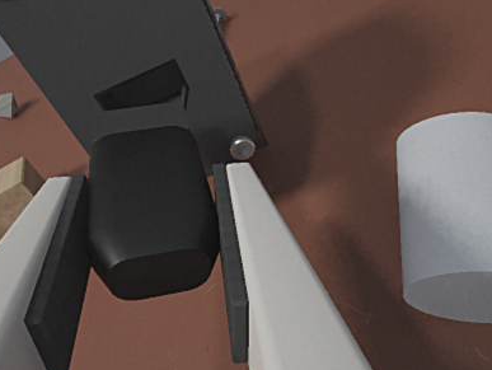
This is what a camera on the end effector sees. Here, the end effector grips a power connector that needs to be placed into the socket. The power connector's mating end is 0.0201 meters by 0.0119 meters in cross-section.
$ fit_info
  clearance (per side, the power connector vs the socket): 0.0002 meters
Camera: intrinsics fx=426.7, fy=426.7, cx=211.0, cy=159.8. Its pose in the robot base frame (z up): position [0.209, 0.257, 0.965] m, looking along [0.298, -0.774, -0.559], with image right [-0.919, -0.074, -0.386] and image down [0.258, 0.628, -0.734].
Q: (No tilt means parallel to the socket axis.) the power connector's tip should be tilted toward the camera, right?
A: no
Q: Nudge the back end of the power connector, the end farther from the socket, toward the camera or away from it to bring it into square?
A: Toward the camera
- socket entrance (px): [146, 100]
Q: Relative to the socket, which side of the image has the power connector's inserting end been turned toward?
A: Left
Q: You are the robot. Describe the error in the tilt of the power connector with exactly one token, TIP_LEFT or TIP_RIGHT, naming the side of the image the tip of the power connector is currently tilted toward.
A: TIP_LEFT
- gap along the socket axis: 10.4 mm
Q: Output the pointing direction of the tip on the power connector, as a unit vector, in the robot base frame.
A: [0.25, -0.96, 0.09]
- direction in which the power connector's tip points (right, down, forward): [-0.20, -0.60, 0.77]
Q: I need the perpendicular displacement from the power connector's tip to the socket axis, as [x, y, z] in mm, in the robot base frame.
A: [-1.8, -0.4, 1.3]
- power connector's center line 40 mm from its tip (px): [158, 262]
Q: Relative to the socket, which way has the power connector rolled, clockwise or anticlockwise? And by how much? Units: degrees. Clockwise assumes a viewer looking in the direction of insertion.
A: clockwise, 20 deg
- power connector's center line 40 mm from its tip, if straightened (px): [135, 255]
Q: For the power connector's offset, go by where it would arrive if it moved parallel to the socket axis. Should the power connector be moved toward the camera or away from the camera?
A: toward the camera
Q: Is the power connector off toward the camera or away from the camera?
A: away from the camera
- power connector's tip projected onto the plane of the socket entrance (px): [142, 107]
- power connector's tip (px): [141, 127]
